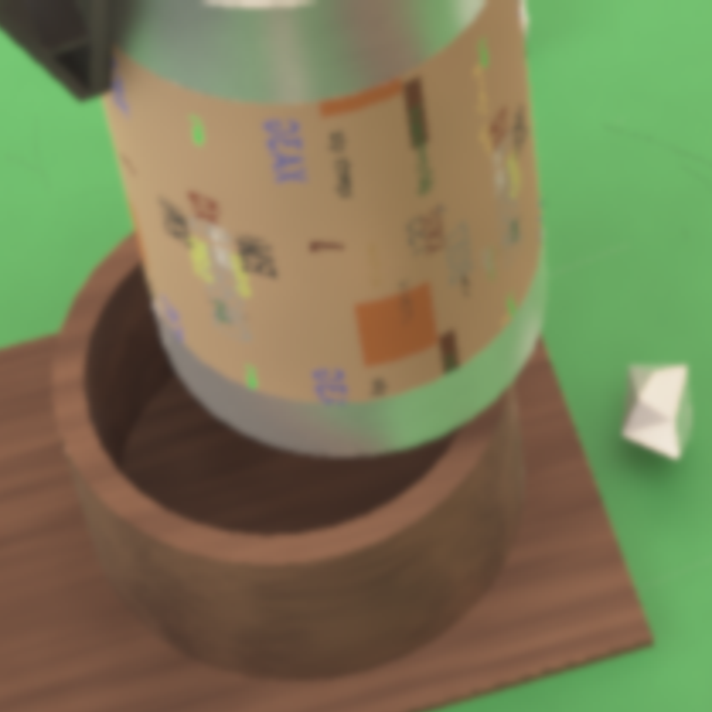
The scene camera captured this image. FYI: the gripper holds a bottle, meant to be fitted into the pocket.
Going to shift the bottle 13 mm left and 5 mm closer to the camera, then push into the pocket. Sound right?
Yes. It's already straight, so go ahead.
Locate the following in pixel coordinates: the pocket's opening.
(281, 366)
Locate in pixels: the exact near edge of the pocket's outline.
(312, 531)
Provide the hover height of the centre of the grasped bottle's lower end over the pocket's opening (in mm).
8 mm
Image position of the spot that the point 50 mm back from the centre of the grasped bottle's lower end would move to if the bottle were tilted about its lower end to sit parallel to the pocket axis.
(320, 104)
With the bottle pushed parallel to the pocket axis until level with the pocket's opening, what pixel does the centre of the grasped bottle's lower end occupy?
(359, 326)
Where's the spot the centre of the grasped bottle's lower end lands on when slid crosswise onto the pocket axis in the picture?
(275, 337)
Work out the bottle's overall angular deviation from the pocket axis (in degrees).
0 degrees
